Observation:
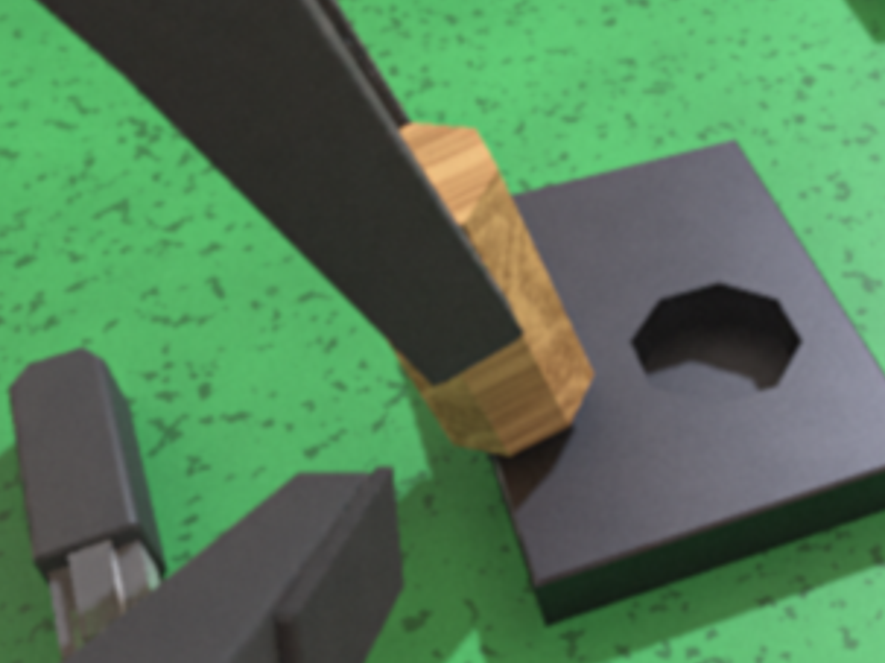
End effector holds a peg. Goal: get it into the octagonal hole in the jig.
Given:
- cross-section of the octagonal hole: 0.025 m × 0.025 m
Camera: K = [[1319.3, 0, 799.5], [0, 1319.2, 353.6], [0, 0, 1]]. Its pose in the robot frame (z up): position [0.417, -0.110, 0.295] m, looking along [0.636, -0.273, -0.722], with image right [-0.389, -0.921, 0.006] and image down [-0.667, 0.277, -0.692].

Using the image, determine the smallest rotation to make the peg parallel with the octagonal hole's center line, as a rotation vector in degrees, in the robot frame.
[11, 0, 0]
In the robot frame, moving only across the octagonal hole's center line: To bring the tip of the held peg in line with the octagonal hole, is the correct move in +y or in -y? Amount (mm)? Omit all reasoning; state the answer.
-y, 31.8 mm
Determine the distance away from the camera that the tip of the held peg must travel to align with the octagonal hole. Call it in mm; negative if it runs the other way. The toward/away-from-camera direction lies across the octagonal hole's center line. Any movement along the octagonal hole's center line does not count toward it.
+7.3
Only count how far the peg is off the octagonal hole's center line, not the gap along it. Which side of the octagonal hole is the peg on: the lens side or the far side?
the lens side
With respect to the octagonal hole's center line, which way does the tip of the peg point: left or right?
right
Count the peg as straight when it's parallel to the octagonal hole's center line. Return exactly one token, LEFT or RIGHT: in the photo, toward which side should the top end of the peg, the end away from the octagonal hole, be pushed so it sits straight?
RIGHT
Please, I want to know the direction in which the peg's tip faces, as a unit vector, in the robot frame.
[0.00, -0.19, -0.98]
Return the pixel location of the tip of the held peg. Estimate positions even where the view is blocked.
[514, 388]
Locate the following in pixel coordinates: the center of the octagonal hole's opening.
[716, 341]
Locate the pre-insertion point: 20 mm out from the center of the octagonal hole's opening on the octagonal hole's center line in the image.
[710, 244]
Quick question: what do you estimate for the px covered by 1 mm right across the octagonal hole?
6.4
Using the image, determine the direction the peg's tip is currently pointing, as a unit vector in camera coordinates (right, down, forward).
[0.17, 0.63, 0.76]
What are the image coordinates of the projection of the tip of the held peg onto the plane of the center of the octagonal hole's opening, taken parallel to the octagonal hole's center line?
[517, 403]
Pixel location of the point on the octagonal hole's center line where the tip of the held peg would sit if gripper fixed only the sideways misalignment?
[715, 326]
